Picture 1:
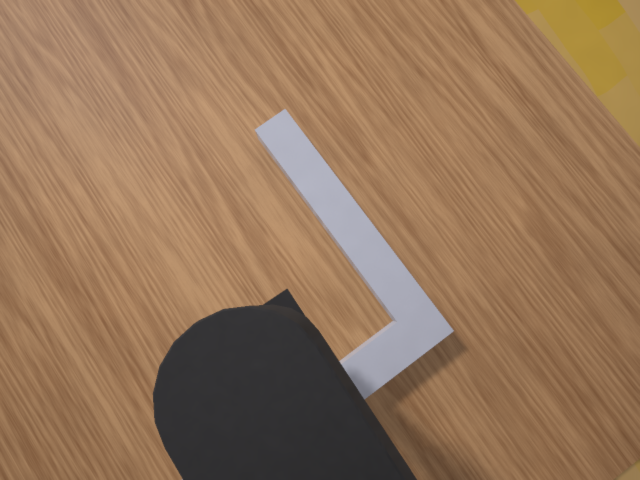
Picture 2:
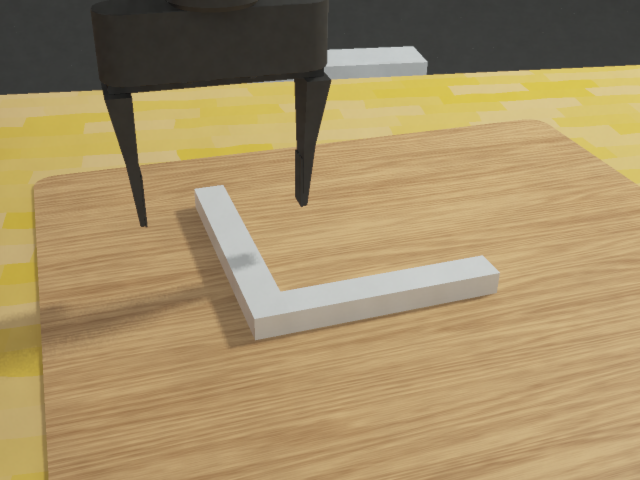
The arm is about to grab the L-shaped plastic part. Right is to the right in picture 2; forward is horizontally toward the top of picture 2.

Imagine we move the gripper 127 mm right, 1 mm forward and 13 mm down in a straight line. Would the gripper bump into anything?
No.
